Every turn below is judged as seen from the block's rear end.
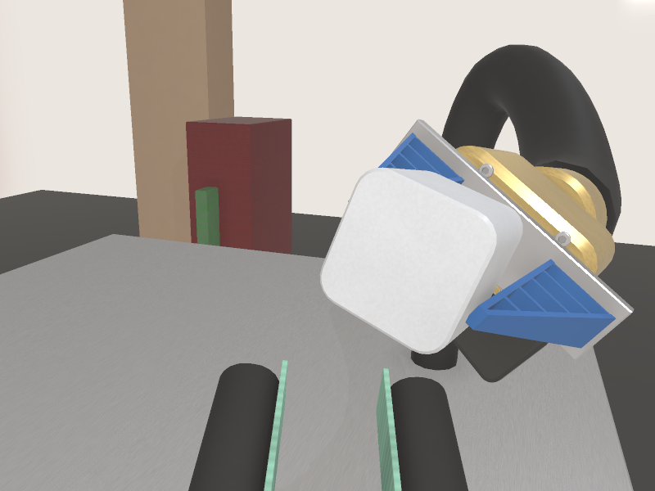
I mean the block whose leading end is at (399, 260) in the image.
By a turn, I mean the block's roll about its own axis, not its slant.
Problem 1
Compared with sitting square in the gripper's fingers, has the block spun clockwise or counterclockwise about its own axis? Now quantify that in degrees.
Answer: clockwise, 17.0°
